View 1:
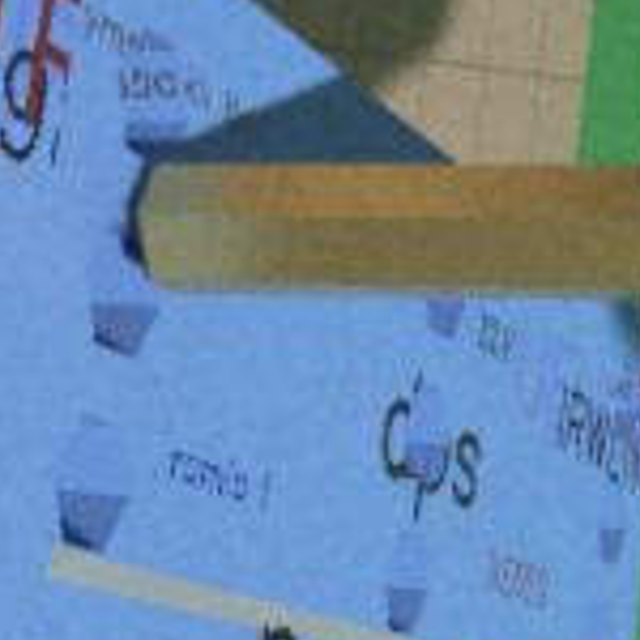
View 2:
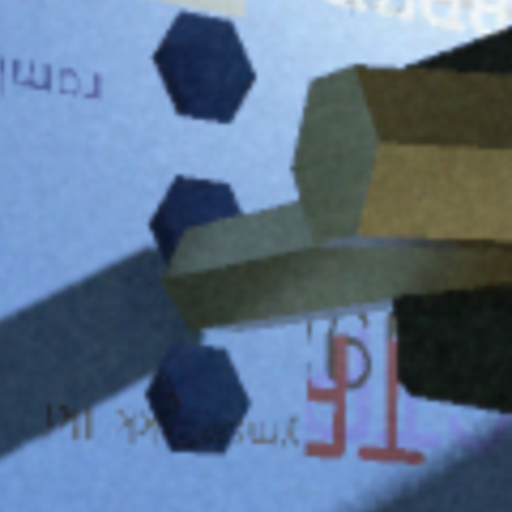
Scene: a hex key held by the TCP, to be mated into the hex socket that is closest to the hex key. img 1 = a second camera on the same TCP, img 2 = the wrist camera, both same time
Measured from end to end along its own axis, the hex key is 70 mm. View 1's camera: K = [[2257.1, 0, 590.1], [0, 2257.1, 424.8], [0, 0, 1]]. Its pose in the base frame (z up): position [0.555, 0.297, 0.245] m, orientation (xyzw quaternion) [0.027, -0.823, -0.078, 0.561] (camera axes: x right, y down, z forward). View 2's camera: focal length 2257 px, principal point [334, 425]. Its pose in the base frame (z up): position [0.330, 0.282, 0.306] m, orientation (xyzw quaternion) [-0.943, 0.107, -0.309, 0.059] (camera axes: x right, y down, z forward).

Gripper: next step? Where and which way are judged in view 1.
Tilt the hex key's back end 8.3° towards the camera, pivoting on its leading end. Roll it 4.2° clockwise, as seen from its back end. Shift the hex key 4 mm down in the image and 1 mm towards the camera. Then slide it straight in.
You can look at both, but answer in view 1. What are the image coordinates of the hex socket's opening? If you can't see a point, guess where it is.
[124, 288]
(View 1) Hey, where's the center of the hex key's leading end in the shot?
[159, 229]
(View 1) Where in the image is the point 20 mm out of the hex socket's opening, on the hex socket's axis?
[402, 300]
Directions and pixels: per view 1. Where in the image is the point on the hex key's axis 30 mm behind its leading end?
[608, 233]
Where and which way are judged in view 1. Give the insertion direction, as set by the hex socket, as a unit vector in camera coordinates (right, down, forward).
[-0.94, -0.06, 0.34]
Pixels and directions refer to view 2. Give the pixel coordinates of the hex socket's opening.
[201, 232]
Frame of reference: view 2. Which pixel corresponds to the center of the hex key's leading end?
[212, 281]
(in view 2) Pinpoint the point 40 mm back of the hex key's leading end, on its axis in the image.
[479, 227]
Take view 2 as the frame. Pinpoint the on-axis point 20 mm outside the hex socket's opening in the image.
[351, 190]
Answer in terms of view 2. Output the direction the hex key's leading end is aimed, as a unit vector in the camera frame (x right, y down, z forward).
[-0.45, 0.02, 0.89]
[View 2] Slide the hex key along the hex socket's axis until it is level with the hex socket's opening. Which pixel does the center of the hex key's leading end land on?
[199, 284]
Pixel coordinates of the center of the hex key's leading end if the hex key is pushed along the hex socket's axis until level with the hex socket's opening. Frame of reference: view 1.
[134, 228]
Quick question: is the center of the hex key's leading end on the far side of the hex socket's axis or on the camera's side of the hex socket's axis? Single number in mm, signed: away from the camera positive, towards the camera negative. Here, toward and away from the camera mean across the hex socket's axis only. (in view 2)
-1
